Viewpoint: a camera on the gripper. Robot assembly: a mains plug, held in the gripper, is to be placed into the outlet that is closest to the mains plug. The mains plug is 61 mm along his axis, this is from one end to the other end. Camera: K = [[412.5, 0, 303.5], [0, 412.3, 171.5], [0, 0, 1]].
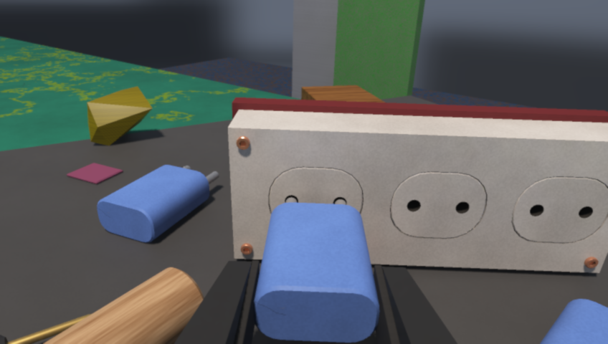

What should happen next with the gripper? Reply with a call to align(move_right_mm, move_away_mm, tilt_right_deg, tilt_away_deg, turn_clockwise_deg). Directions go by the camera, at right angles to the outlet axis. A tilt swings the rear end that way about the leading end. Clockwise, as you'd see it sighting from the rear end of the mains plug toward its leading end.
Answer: align(-0.1, 0.5, 0, 0, 0)

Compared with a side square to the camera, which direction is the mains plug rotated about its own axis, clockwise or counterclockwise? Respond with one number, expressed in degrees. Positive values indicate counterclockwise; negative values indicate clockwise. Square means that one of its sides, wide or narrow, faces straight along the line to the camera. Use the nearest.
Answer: -2

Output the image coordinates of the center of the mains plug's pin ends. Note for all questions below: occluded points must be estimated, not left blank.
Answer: (315, 202)

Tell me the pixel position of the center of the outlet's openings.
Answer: (315, 202)

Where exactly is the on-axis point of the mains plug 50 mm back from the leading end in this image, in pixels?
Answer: (315, 289)

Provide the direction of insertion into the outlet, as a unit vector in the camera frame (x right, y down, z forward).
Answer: [0.02, -0.41, 0.91]

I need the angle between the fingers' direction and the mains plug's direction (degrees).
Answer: 0°

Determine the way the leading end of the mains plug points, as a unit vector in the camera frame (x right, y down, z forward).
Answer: [0.03, -0.41, 0.91]

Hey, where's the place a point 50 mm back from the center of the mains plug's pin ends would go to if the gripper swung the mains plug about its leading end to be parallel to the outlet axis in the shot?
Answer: (316, 289)

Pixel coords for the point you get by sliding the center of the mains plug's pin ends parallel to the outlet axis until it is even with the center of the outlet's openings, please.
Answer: (315, 201)
